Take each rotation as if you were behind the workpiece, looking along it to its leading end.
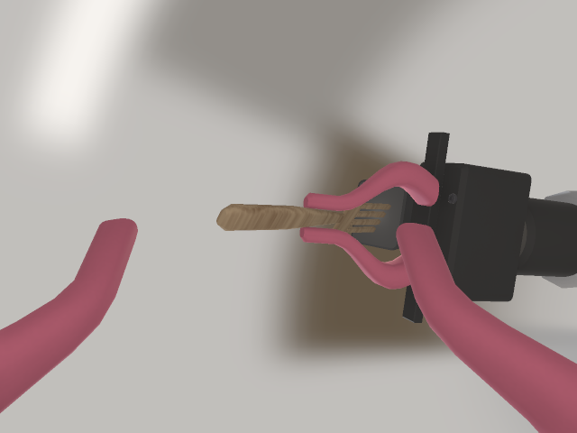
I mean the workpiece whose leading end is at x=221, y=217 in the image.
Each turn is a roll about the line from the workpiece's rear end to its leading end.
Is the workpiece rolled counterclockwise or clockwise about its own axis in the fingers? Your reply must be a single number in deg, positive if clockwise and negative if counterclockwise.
-30
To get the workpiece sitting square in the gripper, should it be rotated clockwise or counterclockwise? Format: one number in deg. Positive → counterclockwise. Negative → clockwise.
-30
